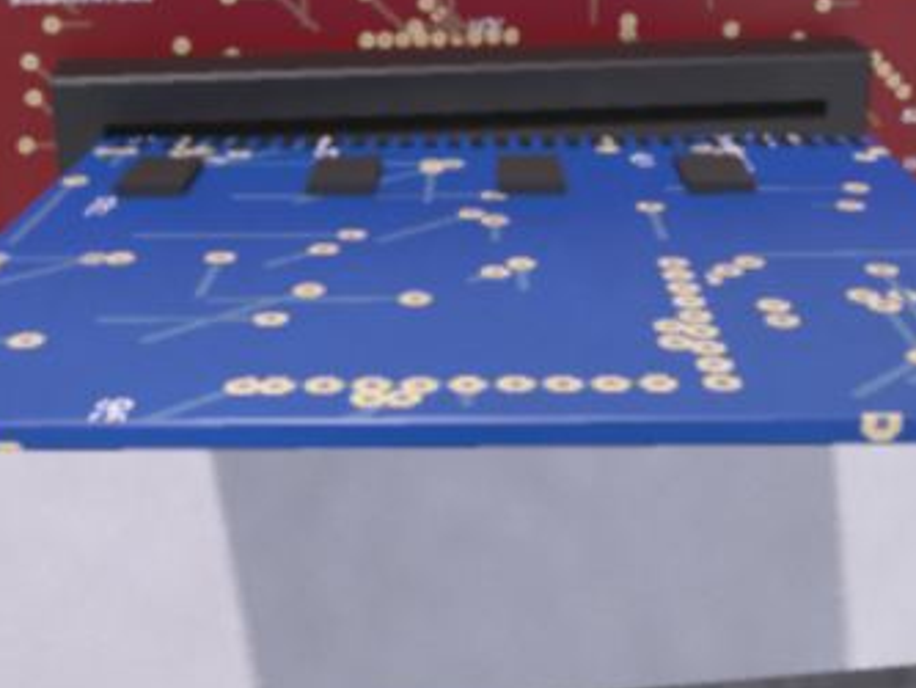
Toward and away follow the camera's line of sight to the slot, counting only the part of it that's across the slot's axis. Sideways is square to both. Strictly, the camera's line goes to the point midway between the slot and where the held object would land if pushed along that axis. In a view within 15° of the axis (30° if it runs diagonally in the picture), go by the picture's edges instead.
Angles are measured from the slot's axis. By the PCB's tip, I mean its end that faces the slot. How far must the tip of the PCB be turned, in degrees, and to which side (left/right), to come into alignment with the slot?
5 degrees, left
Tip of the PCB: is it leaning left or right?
Right.
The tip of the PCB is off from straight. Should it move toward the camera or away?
toward
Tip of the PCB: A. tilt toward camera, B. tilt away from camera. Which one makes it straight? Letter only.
A
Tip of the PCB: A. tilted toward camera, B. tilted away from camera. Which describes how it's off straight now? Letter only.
B
